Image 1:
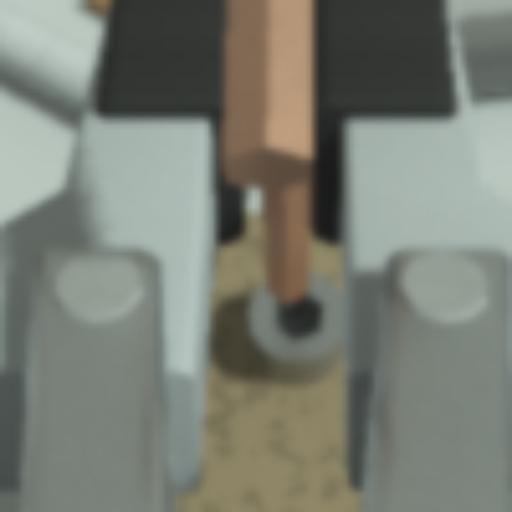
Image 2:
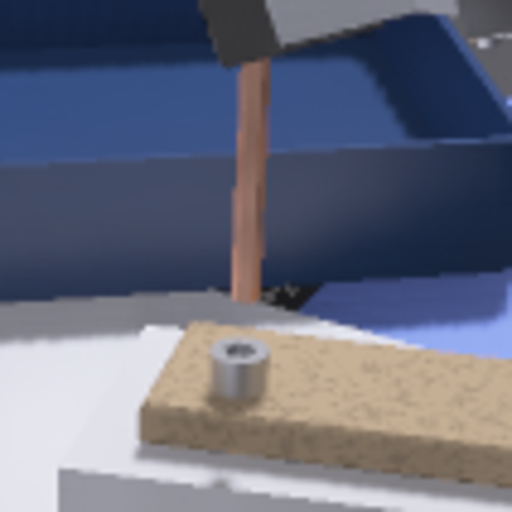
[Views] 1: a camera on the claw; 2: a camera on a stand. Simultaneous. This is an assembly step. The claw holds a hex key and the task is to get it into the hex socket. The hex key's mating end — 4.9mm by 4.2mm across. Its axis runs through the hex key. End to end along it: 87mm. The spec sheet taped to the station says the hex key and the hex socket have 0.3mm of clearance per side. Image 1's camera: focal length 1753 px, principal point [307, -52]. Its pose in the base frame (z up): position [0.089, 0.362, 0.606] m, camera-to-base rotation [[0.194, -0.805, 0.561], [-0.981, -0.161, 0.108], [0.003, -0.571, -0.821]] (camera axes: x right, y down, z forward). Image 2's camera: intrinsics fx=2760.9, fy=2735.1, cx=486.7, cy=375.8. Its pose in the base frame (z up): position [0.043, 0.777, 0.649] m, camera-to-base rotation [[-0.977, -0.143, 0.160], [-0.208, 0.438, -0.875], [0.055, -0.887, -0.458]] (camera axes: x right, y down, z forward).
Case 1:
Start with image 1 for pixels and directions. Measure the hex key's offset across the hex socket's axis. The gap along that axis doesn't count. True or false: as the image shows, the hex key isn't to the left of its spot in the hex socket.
False
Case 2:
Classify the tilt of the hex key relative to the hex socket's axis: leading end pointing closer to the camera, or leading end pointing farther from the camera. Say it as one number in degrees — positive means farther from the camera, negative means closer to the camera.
1
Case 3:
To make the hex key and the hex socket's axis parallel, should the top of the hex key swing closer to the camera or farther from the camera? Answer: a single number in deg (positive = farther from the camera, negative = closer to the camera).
1
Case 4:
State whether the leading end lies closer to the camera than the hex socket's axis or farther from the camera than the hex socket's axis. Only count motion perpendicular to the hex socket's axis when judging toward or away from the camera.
closer
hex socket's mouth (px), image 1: [298, 315]
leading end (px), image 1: [288, 281]
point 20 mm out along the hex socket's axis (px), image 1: [297, 229]
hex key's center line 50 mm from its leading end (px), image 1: [281, 14]
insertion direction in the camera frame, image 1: [0.00, 0.57, 0.82]
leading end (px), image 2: [245, 298]
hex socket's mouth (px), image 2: [239, 350]
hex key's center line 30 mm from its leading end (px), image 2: [252, 133]
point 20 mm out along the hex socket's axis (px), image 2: [241, 243]
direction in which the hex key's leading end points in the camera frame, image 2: [-0.08, 0.88, 0.46]
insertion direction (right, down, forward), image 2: [-0.05, 0.89, 0.46]
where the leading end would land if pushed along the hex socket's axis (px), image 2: [244, 353]
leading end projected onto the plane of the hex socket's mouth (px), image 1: [288, 323]
